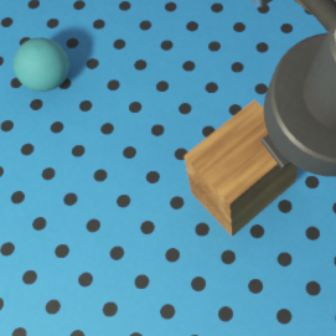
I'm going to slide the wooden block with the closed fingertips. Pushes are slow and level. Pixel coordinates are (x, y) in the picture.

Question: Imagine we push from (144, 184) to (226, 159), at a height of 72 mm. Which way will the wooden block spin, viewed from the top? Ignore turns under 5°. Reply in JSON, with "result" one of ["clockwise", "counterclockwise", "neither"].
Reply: {"result": "neither"}

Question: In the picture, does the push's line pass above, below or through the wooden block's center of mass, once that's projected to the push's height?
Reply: Through it

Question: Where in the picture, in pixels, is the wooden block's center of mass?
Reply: (243, 169)

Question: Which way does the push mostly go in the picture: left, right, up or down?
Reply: right
